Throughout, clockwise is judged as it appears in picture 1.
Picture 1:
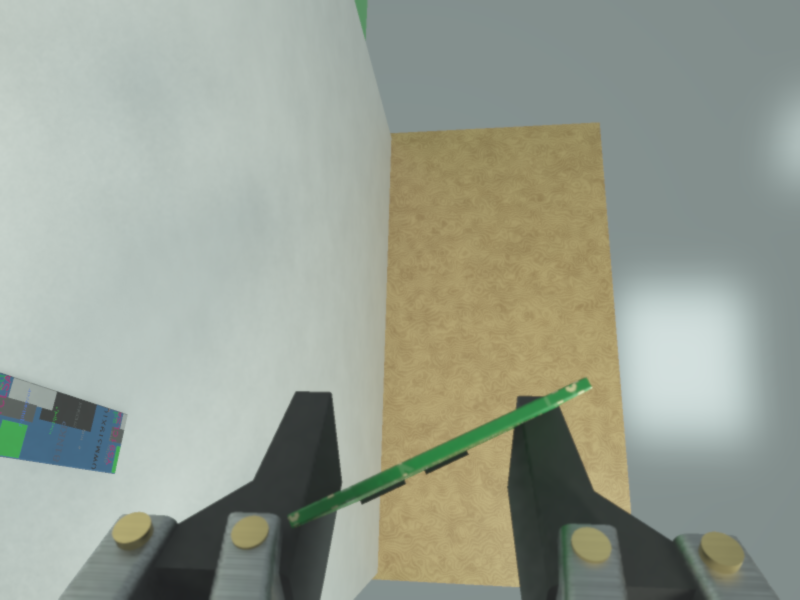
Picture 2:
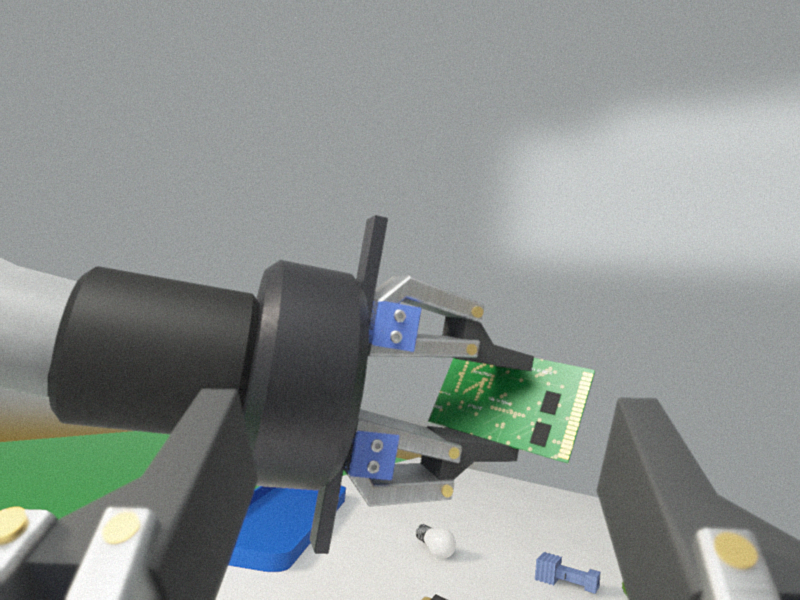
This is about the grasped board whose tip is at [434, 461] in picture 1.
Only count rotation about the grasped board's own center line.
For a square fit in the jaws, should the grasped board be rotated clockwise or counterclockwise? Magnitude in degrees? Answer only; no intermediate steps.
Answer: clockwise, 25.6 deg
